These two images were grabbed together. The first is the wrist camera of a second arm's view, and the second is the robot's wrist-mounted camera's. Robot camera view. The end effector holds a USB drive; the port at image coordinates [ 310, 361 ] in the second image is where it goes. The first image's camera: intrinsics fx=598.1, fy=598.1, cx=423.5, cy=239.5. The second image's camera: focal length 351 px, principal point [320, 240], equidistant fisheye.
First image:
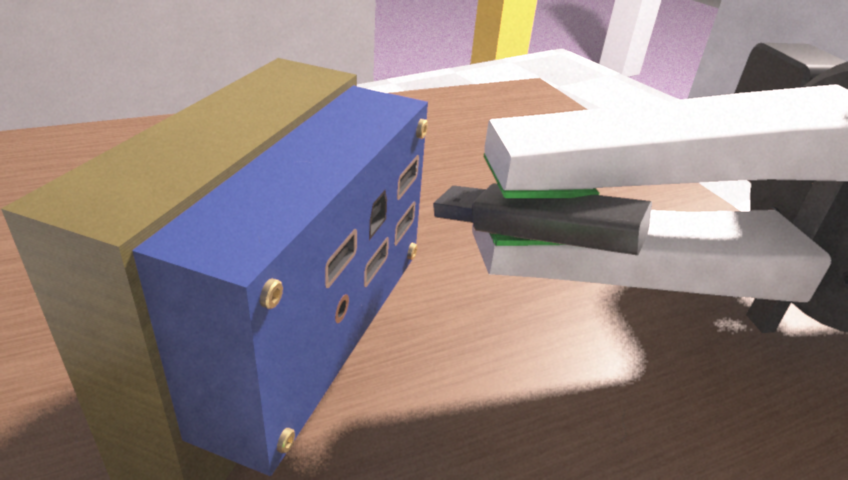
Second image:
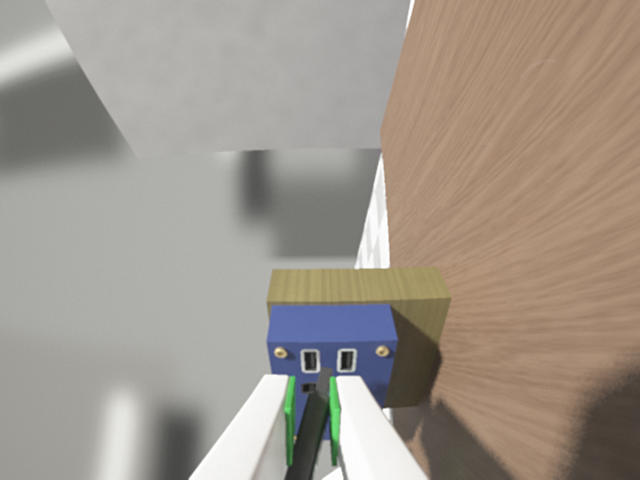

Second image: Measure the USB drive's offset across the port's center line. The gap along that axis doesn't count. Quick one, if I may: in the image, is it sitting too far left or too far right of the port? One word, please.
right
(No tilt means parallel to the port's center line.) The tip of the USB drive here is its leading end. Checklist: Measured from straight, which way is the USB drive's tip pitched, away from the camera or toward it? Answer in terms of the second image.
The tip is pitched 8° toward the camera.
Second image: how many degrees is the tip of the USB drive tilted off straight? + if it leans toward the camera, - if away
+8°
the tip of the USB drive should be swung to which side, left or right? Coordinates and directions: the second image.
left
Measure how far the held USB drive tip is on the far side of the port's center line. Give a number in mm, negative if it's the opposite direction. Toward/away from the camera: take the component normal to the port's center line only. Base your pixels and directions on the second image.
-3
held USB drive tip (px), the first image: [443, 200]
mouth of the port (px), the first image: [408, 177]
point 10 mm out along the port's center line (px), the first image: [443, 185]
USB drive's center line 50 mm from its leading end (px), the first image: [630, 225]
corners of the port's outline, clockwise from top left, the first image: [417, 158], [416, 175], [398, 196], [399, 179]
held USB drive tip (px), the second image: [326, 374]
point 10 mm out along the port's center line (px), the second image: [310, 380]
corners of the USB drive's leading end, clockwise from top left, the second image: [321, 366], [332, 368], [331, 383], [320, 381]
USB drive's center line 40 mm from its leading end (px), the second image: [301, 471]
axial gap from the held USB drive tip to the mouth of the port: 10 mm
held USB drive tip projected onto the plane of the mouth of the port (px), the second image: [326, 356]
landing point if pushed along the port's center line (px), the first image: [410, 192]
